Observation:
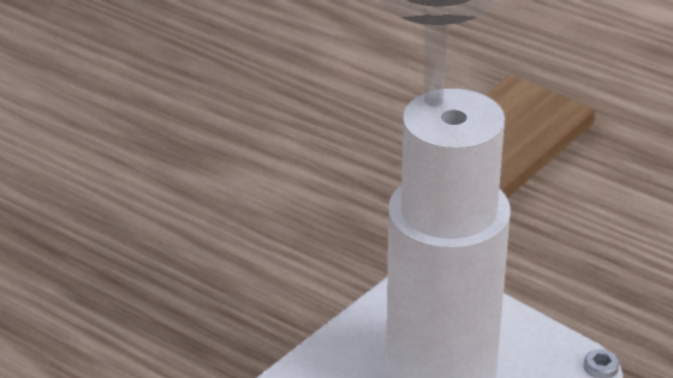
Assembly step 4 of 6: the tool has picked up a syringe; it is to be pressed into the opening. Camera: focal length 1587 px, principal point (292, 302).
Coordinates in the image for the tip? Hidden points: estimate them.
(434, 101)
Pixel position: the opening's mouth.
(453, 117)
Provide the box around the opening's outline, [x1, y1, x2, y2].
[440, 109, 466, 124]
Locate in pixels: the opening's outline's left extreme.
(440, 116)
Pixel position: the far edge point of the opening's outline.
(454, 109)
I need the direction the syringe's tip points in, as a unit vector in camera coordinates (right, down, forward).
[0.04, 0.72, 0.69]
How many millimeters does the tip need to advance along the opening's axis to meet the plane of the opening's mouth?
0.2 mm
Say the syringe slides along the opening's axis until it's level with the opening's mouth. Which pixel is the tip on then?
(434, 102)
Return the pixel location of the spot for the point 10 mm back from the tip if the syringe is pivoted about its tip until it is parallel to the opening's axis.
(436, 46)
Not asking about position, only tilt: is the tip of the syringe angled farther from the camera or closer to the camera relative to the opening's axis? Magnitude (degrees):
farther, 2 degrees
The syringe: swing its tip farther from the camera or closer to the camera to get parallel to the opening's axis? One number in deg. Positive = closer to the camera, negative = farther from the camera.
+2
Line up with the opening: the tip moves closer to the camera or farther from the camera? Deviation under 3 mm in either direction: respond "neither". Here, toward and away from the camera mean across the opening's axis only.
closer
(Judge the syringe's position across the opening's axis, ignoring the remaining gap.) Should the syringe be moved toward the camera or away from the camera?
toward the camera
